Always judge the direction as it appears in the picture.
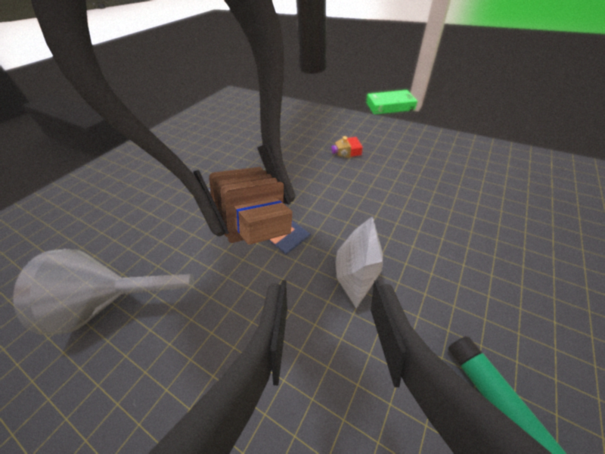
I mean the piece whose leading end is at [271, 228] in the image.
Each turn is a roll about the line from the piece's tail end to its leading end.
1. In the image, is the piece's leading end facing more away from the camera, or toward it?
Toward
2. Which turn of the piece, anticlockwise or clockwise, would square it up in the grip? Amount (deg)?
Anticlockwise, 15.2 degrees
